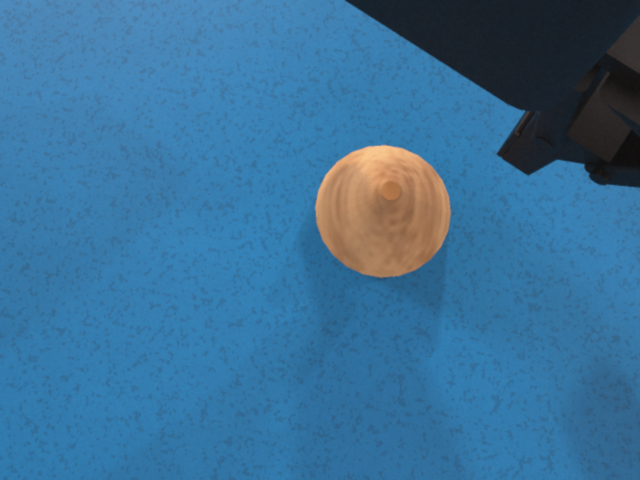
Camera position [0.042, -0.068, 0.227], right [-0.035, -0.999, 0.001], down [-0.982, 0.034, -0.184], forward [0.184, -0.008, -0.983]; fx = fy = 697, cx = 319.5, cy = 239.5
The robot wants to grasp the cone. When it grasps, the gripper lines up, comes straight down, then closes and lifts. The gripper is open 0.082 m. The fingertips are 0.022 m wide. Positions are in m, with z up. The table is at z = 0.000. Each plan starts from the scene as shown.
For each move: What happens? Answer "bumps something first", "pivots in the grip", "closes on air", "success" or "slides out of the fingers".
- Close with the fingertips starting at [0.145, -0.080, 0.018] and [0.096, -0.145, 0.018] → closes on air
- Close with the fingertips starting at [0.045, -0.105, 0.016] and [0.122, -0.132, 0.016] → closes on air
